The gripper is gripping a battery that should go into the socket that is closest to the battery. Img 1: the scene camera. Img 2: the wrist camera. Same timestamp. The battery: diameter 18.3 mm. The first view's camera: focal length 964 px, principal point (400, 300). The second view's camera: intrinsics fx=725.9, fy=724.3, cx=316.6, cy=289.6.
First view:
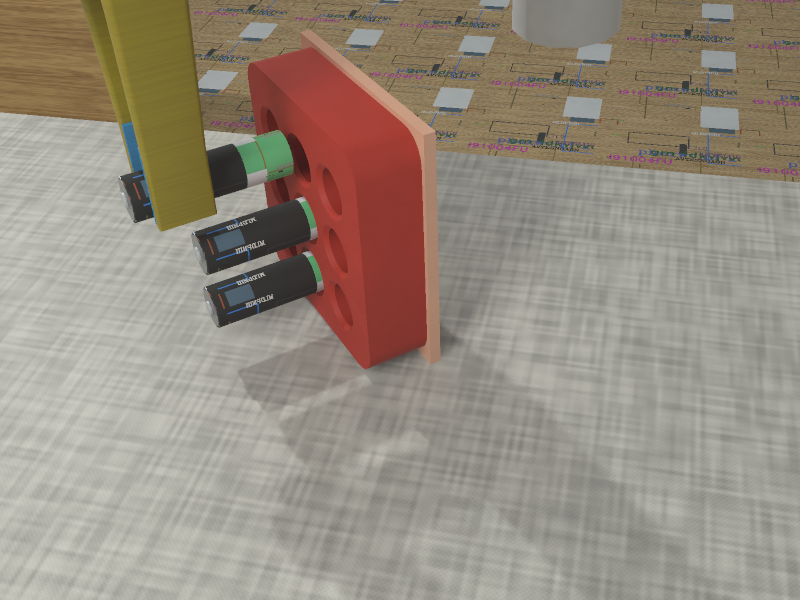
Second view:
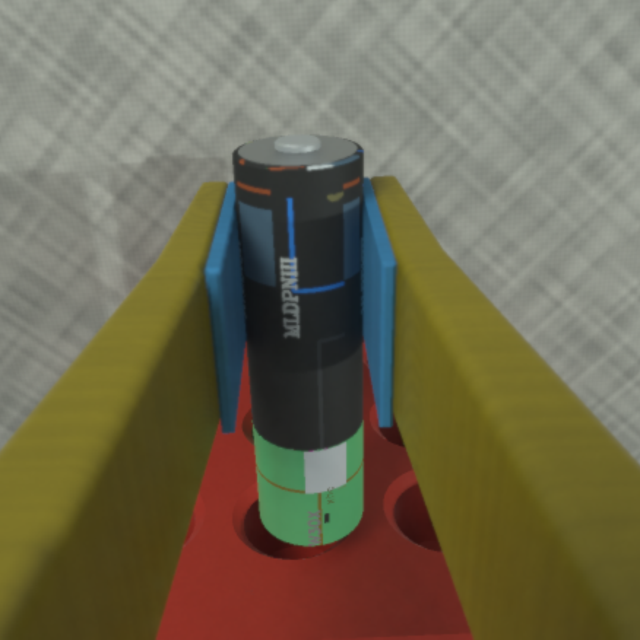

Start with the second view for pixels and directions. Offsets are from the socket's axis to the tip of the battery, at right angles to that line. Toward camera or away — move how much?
3.9 mm away from the camera.
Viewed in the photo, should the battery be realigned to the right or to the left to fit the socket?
Left
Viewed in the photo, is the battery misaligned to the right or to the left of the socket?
Right
